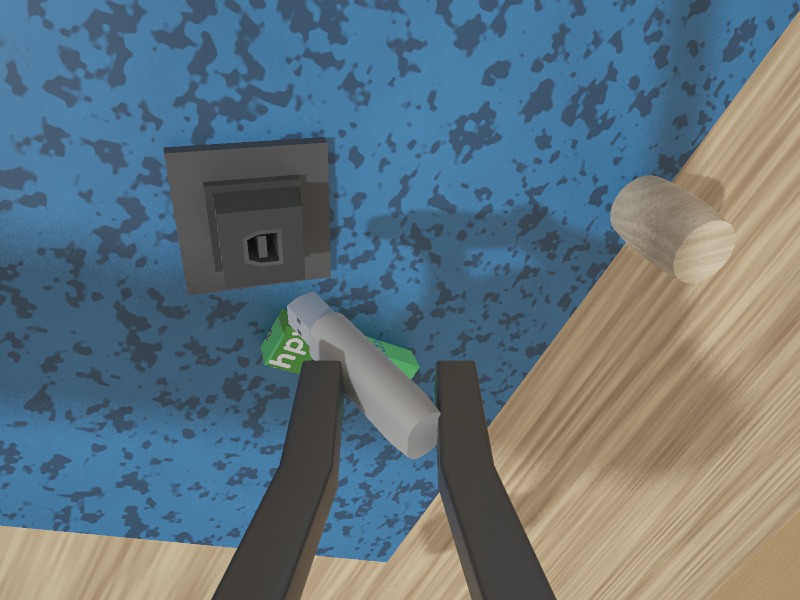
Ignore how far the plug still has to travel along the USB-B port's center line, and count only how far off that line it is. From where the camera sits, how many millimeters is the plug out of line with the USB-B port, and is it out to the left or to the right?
4.5 mm, to the right
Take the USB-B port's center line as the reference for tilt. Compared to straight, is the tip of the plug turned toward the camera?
Yes
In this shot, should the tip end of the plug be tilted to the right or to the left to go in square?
It should be tilted to the right.
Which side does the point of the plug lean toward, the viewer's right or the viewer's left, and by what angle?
The viewer's left, 19°
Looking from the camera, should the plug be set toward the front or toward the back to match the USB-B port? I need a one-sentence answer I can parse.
It should be set toward the front.
